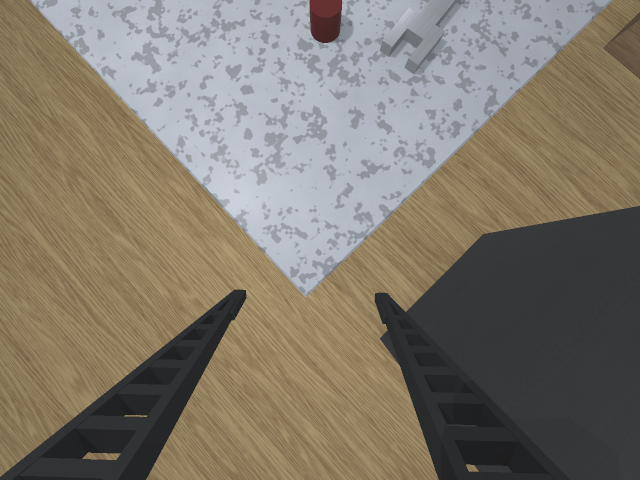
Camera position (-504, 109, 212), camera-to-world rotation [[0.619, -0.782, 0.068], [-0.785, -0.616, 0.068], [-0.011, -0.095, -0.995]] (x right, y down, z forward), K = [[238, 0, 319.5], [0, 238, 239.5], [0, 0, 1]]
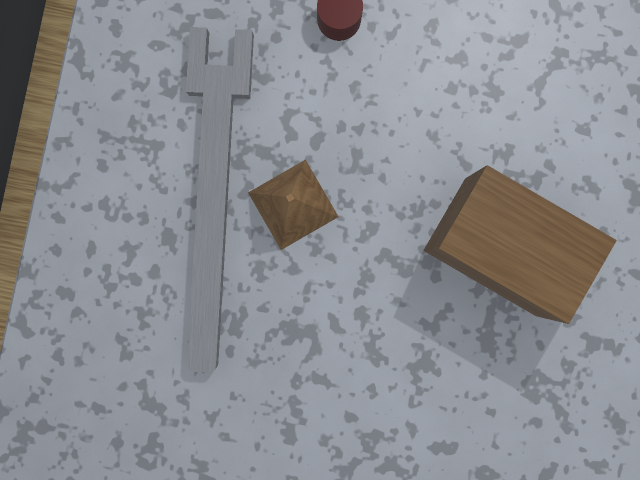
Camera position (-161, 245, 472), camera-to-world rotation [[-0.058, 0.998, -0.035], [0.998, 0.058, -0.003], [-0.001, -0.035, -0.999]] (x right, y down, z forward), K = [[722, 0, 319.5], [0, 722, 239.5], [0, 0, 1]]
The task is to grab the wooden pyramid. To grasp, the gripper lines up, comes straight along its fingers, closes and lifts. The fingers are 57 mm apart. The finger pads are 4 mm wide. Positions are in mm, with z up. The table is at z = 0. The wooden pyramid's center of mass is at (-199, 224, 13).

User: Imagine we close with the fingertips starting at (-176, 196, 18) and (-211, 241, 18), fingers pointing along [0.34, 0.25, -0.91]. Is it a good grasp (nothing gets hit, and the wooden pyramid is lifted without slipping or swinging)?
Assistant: Yes.
